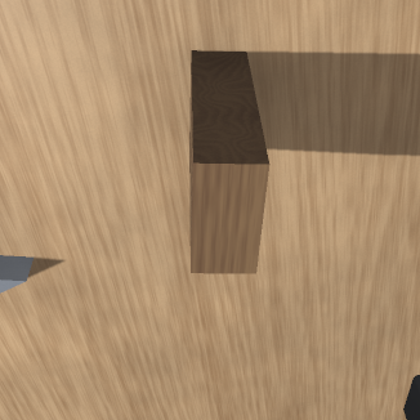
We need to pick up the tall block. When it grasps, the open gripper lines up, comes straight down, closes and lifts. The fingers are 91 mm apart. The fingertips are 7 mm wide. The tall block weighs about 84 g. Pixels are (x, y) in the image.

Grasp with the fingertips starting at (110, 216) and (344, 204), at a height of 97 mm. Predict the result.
It's held firmly, and lifts cleanly.
